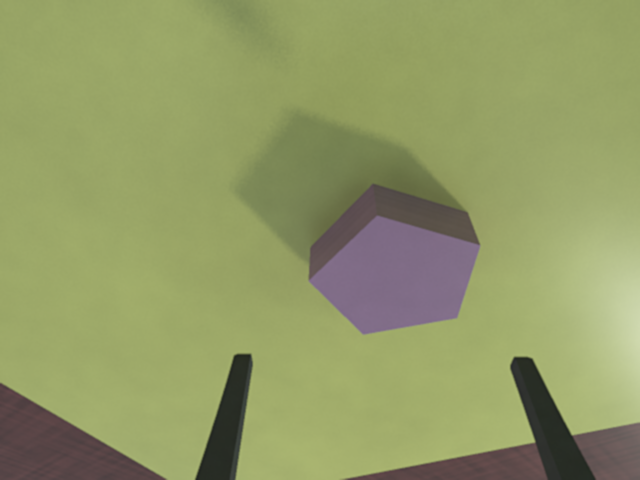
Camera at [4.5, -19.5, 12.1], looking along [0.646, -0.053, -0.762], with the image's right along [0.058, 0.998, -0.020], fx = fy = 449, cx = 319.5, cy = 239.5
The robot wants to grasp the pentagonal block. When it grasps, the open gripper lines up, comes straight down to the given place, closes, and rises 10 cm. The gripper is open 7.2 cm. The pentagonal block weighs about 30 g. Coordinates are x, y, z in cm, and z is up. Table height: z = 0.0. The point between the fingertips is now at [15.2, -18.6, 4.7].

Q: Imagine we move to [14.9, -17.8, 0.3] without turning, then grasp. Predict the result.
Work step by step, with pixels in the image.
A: Open fingertips: [290, 245] and [498, 246]
Their height above the table: 0.3 cm
Way in: clear.
The fingers overlap it by 1.4 cm from their tips.
Width at the pads: 5.0 cm
Once gripped, the pads press on it about 20° from head-on.
Weight: about 30 g
Center of mass: [393, 265], 0.5 cm horizontally from the middle of where it's gripped
The pads can hold that.
Answer: It's held firmly, and lifts cleanly.

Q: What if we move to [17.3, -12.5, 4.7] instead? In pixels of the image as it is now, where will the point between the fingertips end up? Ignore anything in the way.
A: [581, 396]

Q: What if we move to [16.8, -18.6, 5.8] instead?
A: [382, 425]

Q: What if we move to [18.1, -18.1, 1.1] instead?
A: [382, 324]
